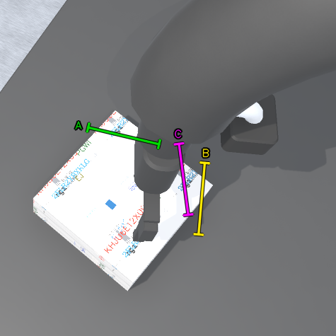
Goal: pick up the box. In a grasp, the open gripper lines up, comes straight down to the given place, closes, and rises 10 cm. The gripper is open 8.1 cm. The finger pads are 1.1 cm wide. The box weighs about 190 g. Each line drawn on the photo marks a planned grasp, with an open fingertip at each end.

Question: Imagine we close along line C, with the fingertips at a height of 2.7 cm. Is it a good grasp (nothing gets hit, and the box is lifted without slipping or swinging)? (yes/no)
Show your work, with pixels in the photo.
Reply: Open fingertips: (178, 143) and (188, 214)
Way in: a finger hits the box at (192, 209).
Answer: no
